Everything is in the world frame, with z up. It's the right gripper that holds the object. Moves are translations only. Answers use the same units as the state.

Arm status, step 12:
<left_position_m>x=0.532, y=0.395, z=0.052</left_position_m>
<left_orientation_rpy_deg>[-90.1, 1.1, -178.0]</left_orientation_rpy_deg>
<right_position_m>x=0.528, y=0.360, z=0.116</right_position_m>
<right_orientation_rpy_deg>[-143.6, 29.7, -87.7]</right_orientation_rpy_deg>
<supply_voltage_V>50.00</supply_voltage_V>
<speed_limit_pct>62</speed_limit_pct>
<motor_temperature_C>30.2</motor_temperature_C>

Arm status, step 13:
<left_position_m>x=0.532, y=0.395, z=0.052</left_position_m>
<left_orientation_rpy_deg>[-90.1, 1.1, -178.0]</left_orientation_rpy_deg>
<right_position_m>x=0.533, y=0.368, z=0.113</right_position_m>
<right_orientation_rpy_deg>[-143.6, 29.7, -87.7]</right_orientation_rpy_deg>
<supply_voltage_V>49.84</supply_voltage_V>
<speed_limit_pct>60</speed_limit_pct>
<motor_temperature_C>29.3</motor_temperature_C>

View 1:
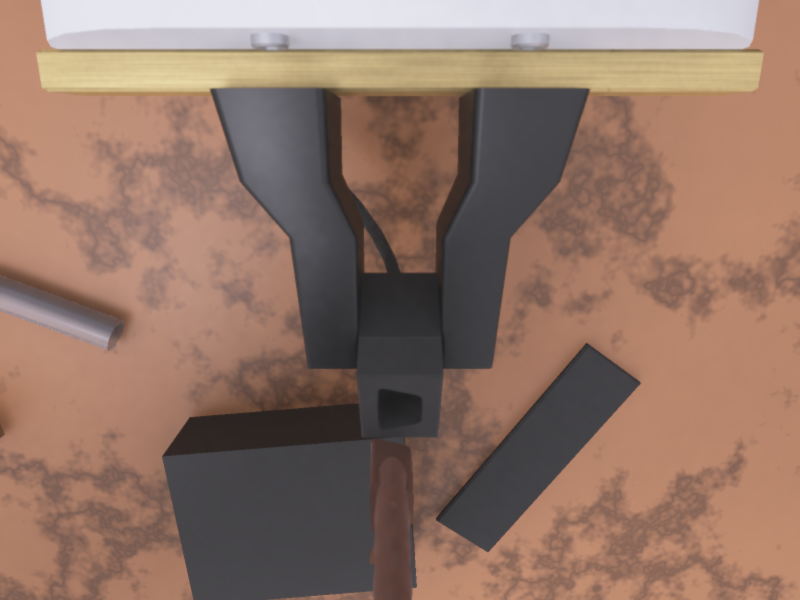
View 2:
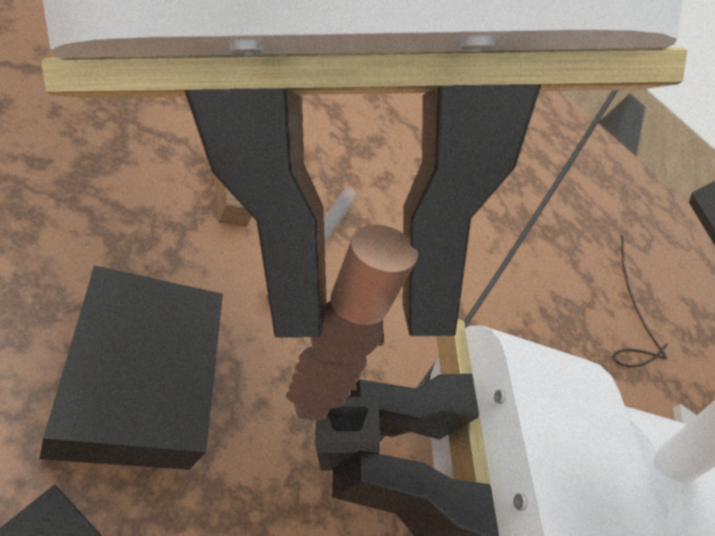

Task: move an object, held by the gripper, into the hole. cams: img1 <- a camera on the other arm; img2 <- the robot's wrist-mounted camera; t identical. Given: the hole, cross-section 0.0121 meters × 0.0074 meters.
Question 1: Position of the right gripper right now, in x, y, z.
x=0.533, y=0.368, z=0.113
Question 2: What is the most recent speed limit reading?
60%
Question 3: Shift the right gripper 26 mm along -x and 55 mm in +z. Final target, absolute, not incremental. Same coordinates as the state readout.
x=0.507, y=0.368, z=0.168
